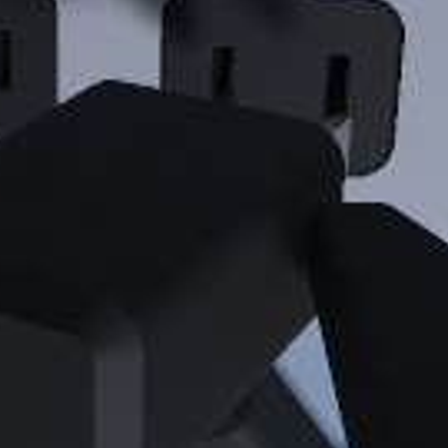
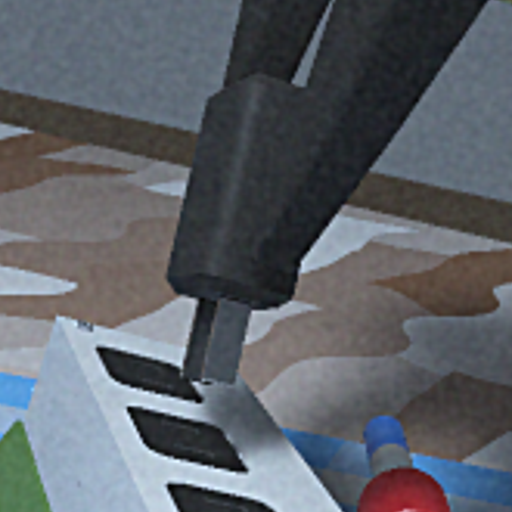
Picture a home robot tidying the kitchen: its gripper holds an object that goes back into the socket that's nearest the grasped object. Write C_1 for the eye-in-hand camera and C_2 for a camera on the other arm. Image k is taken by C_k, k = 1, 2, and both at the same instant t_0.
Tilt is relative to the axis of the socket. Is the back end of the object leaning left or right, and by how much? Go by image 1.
Left, 18°
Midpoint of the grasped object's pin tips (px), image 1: [285, 131]
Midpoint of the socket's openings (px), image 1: [277, 82]
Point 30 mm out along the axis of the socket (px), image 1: [245, 192]
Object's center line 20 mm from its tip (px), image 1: [196, 201]
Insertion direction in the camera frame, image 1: [0.20, -0.38, 0.90]
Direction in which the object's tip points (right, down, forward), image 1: [0.51, -0.33, 0.80]
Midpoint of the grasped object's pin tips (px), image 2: [206, 382]
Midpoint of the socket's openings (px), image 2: [187, 438]
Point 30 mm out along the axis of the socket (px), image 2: [237, 293]
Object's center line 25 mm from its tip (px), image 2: [235, 254]
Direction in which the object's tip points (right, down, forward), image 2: [-0.22, 0.97, -0.06]
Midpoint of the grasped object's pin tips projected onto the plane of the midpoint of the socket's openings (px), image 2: [185, 441]
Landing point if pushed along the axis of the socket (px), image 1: [295, 90]
